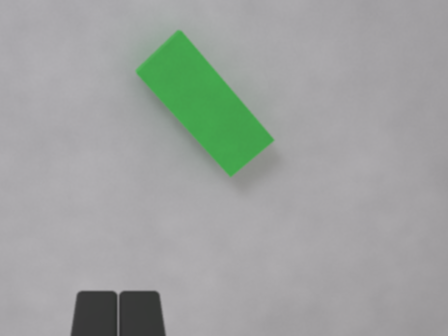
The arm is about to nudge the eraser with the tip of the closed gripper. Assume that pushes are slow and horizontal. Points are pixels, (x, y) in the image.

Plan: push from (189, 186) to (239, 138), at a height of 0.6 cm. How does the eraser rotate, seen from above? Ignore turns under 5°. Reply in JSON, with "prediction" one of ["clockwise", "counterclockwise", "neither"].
{"prediction": "counterclockwise"}
